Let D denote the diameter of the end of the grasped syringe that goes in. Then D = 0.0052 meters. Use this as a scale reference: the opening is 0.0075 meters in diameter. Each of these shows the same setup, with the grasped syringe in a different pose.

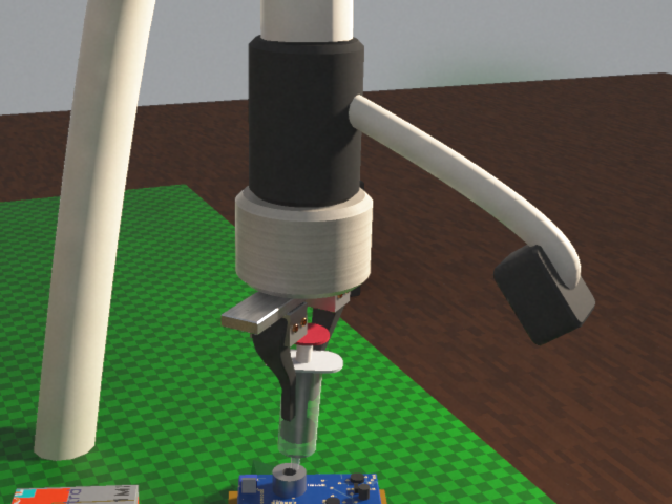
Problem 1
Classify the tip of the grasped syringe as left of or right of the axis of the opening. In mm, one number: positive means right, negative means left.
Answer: +2.8
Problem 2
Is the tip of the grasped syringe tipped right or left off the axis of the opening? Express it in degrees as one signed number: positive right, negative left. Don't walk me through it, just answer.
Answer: -3

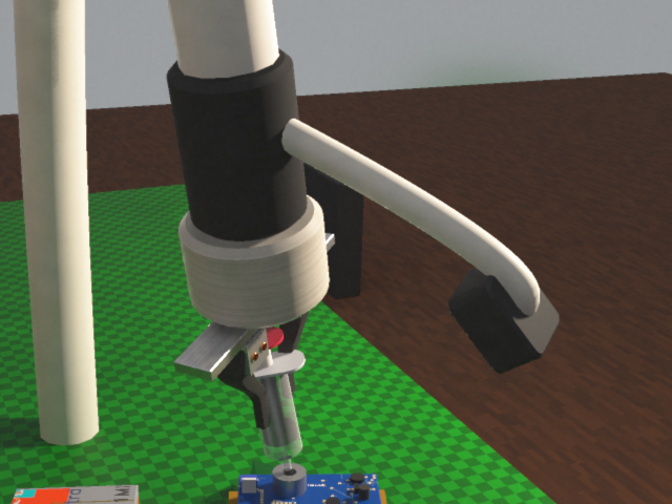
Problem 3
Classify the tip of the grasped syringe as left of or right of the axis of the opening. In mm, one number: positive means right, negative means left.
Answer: -0.9
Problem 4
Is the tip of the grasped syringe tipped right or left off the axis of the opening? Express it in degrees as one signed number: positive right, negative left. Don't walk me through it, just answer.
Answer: +11

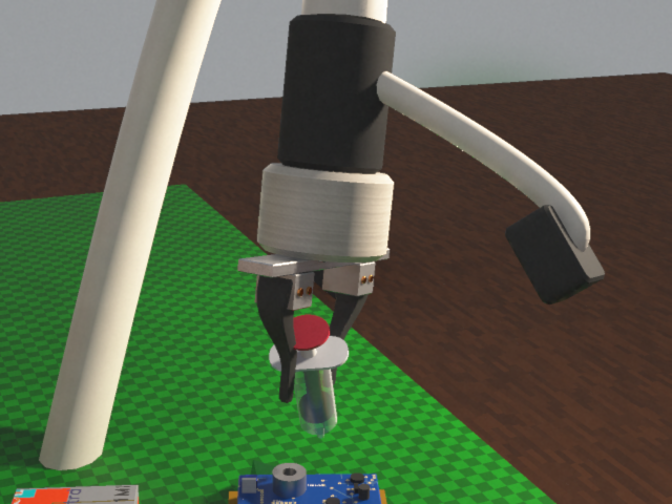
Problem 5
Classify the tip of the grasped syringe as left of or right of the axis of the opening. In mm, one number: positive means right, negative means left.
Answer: +16.3
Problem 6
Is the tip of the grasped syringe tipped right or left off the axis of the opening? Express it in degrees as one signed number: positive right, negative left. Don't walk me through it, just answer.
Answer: +7

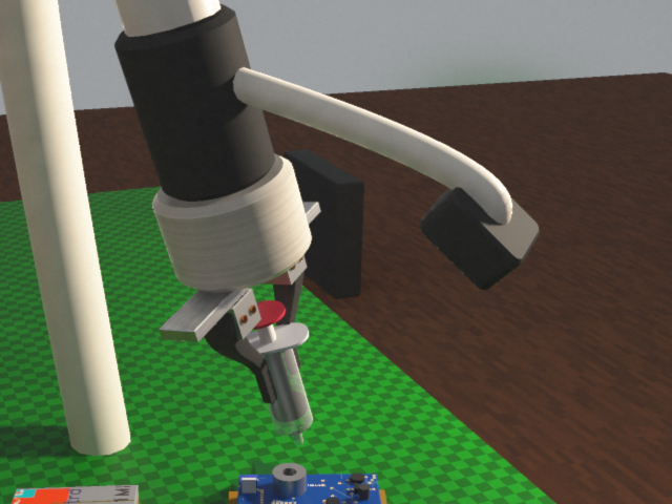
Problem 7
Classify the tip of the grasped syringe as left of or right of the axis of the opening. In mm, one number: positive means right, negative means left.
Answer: +5.1
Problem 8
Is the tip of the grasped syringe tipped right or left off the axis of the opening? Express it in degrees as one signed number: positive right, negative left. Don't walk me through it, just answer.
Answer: +15

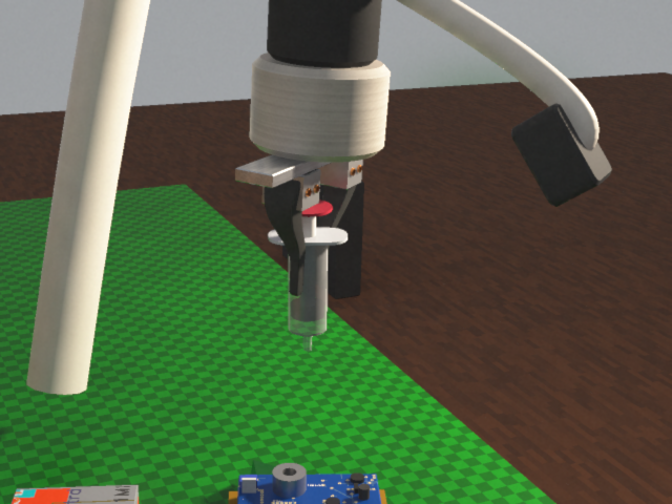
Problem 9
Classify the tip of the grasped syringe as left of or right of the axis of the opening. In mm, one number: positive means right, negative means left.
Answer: +8.3
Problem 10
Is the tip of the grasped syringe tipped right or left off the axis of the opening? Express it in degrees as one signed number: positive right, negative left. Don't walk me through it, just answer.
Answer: +1

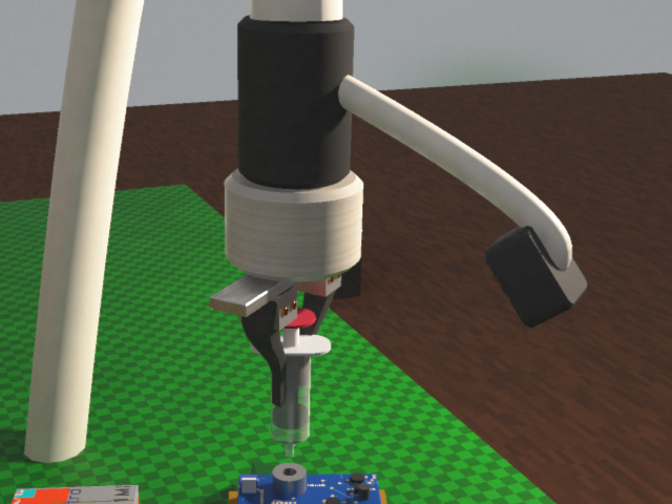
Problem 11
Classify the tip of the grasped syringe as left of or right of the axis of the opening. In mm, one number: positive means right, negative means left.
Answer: 0.0
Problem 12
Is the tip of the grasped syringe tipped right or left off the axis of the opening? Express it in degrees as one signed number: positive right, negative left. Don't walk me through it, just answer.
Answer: 0

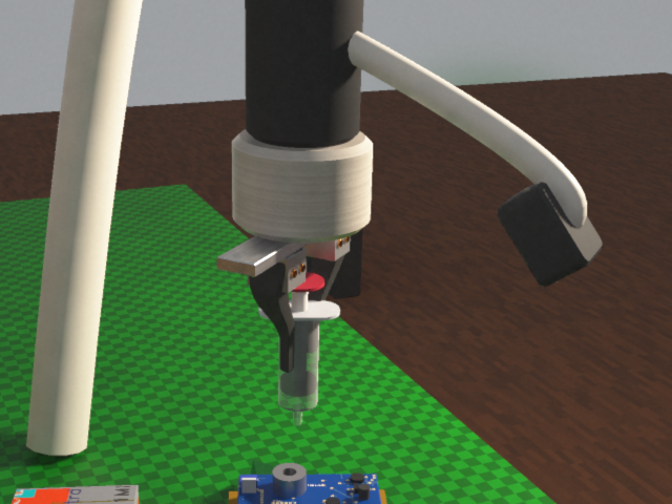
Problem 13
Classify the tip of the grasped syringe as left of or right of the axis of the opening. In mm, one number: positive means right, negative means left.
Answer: +3.8
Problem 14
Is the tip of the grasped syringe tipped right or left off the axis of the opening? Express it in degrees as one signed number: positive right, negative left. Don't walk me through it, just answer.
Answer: 0

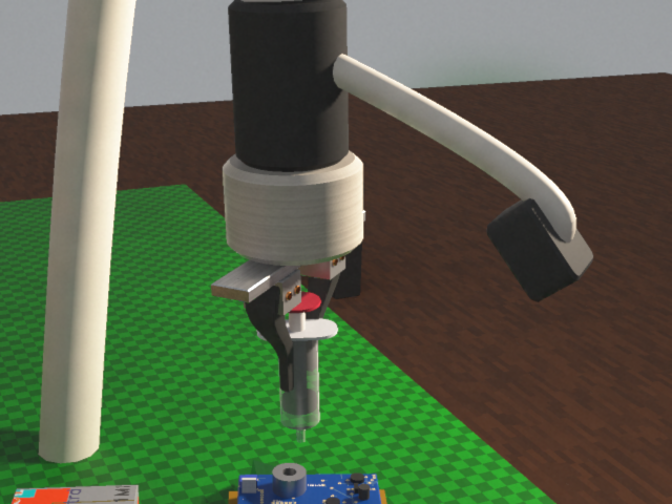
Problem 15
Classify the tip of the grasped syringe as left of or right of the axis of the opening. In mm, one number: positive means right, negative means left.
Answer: +5.8
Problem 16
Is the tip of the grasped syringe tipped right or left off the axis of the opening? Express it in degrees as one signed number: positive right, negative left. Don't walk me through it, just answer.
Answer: +3
